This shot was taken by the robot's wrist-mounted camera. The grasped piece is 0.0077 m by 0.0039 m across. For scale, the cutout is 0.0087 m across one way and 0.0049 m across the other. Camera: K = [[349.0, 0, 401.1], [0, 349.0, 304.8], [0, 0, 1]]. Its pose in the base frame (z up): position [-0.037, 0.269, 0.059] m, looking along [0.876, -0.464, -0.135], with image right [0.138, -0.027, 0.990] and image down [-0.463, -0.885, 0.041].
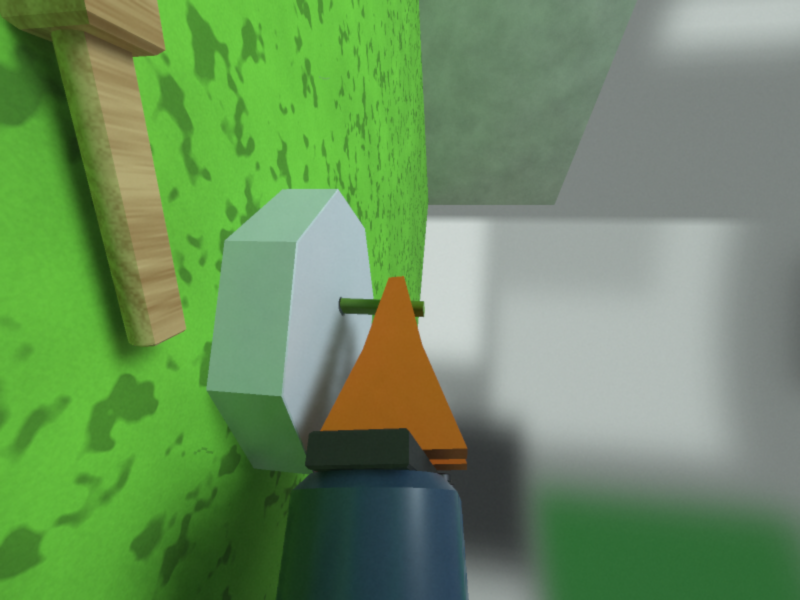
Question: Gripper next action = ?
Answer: It's lined up and straight, so slide it straight in.

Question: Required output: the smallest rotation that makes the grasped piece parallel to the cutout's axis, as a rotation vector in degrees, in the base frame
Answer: [0, 0, 0]

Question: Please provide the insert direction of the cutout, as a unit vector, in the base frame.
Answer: [0.00, 0.00, -1.00]

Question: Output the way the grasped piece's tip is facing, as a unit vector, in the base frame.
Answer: [0.00, 0.00, -1.00]

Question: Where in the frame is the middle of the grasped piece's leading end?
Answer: (342, 305)

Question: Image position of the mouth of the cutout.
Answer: (342, 306)

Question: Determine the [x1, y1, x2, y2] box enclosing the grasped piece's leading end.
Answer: [339, 297, 345, 313]

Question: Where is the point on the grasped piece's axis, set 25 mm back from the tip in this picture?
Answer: (410, 308)

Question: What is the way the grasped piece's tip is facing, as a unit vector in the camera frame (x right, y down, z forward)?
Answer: [-0.99, -0.04, 0.13]

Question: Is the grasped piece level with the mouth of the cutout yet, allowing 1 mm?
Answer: yes

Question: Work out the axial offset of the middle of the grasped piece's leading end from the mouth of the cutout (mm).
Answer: 0 mm

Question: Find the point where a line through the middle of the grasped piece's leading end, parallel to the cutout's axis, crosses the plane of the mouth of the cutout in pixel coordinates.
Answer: (342, 305)
